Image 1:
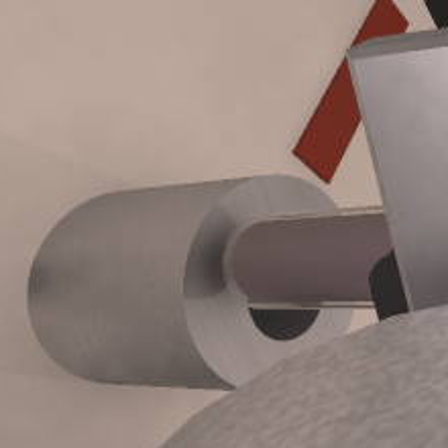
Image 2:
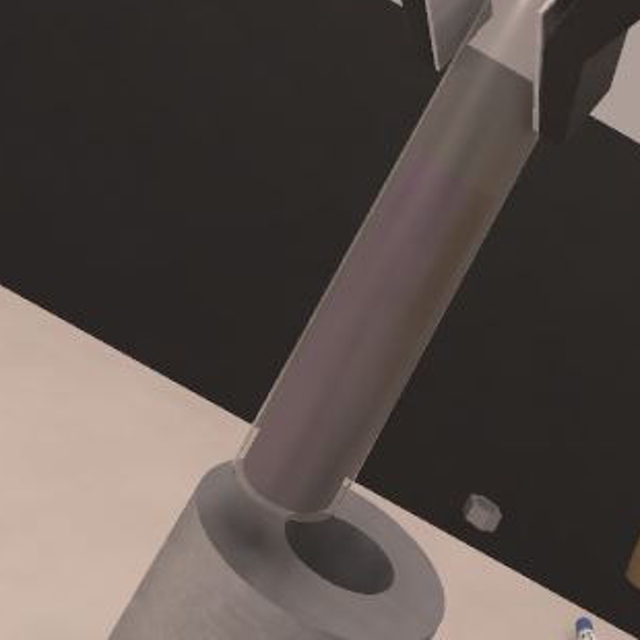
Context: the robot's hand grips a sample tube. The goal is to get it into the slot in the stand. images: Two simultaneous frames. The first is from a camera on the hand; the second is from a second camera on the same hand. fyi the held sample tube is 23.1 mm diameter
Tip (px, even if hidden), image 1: (262, 261)
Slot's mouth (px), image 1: (287, 292)
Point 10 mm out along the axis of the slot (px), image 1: (316, 291)
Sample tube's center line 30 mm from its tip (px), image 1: (353, 258)
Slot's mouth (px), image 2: (340, 550)
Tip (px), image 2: (284, 488)
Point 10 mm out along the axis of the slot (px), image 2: (365, 506)
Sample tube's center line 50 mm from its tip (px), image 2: (405, 265)
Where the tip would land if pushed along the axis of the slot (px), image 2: (264, 522)
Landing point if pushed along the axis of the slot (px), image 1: (240, 262)
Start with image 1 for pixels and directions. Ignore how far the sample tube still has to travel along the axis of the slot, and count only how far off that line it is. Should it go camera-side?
No.
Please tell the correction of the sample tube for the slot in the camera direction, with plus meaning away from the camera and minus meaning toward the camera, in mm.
+15 mm
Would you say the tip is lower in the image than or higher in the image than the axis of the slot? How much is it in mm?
Higher, 8 mm
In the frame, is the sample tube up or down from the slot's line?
It's up from the line in the frame.
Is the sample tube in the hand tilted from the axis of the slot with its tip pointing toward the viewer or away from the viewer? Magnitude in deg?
Away, 2 degrees
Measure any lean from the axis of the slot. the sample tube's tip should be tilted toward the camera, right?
yes
